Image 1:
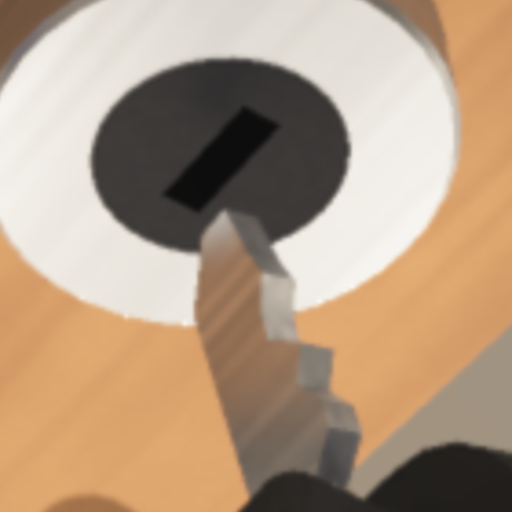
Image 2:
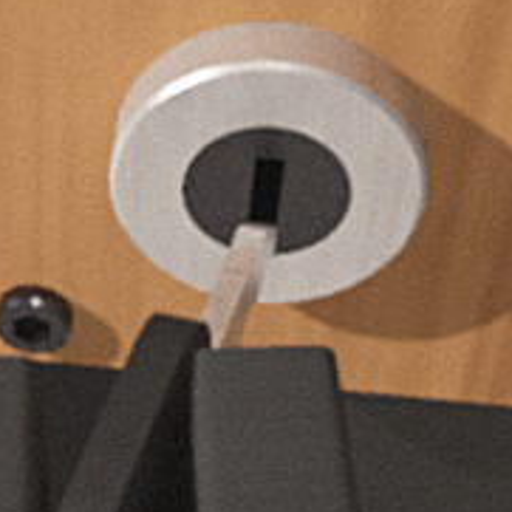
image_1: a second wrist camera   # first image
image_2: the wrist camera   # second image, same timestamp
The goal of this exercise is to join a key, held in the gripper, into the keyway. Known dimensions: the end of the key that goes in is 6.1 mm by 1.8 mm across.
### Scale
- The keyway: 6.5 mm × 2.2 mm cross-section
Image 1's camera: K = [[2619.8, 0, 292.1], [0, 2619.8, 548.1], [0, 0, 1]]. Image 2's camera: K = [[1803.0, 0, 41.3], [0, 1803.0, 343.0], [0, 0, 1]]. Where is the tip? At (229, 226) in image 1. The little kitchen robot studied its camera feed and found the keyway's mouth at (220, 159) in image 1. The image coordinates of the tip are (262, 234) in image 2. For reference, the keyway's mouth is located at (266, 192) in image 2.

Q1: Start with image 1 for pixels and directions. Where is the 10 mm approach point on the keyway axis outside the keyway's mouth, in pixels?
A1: (238, 312)
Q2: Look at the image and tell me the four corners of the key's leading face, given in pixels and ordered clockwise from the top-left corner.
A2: (224, 209), (257, 217), (235, 243), (202, 235)
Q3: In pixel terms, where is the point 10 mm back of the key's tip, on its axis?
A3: (286, 401)
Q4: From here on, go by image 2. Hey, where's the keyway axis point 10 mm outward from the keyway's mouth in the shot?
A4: (260, 289)
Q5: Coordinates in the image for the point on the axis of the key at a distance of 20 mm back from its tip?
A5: (180, 436)
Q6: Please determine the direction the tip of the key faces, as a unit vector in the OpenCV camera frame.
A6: [0.34, -0.67, 0.66]
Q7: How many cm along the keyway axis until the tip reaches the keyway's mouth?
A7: 0.45 cm
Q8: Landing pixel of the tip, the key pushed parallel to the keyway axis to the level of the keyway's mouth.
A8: (265, 193)
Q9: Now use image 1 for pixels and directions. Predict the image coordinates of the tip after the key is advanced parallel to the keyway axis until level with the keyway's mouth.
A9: (222, 160)
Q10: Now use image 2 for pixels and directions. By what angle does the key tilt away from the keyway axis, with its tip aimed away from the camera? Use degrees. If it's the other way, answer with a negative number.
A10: 1
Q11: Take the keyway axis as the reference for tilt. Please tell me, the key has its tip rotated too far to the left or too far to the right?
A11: Too far to the right.
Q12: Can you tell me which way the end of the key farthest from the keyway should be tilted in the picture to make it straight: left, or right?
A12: Right
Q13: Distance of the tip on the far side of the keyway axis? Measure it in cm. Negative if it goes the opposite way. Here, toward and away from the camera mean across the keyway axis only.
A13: 0.00
